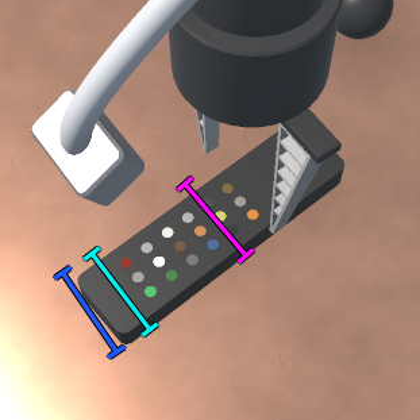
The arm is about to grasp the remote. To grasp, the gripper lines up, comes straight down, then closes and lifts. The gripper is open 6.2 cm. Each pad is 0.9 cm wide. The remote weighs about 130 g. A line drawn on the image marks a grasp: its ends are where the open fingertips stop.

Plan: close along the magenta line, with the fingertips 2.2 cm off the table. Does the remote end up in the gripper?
No
